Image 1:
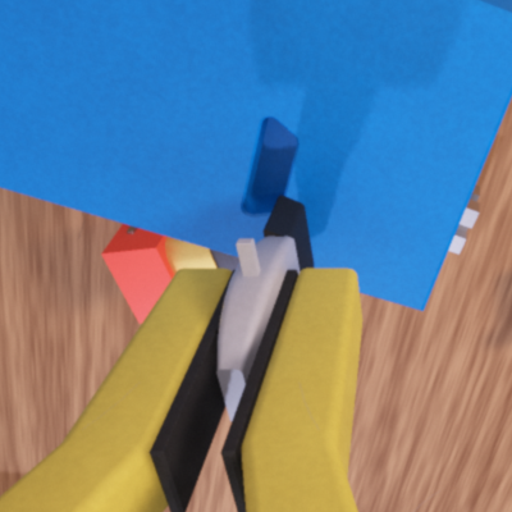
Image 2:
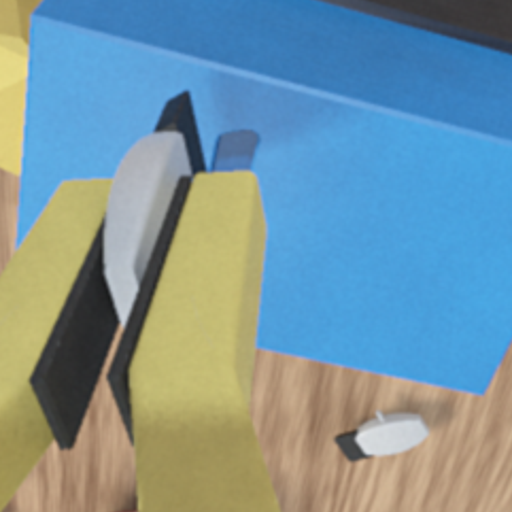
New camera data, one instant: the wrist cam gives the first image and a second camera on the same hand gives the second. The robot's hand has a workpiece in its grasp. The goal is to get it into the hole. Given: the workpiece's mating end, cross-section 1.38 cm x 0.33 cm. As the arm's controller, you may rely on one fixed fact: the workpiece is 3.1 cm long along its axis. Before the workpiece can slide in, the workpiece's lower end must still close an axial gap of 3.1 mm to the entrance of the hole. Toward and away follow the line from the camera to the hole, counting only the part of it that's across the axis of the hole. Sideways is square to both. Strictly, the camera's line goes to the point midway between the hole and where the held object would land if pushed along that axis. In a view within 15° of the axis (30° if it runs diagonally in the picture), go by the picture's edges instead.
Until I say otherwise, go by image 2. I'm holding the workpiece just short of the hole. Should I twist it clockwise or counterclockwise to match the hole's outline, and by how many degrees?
Clockwise, 21 degrees.
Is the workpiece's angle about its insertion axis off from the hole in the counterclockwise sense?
Yes.
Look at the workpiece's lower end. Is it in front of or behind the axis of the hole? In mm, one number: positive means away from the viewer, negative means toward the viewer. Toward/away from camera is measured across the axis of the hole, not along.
-6.1
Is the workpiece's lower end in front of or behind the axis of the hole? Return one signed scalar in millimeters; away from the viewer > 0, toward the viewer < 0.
-6.1
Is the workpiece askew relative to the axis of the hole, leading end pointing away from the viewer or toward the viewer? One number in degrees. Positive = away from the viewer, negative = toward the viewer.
+2
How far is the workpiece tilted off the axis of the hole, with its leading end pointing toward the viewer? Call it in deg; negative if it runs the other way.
-2
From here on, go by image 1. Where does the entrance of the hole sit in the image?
[270, 171]
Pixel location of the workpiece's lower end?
[298, 235]
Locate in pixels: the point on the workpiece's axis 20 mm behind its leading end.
[262, 329]
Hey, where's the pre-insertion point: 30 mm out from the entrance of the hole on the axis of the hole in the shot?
[207, 304]
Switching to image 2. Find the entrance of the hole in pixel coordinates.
[229, 176]
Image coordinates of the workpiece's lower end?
[187, 137]
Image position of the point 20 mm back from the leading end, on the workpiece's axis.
[153, 231]
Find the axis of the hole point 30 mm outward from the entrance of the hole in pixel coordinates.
[183, 336]
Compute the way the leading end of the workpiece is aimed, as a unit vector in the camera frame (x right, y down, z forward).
[-0.02, -0.55, 0.83]
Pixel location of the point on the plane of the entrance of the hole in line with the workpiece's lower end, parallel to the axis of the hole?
[192, 124]
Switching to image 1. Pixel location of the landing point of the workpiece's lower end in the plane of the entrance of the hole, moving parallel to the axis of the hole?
[302, 224]
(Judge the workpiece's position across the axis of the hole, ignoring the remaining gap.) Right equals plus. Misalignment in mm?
6.7 mm
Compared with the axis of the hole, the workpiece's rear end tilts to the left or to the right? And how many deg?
0 deg
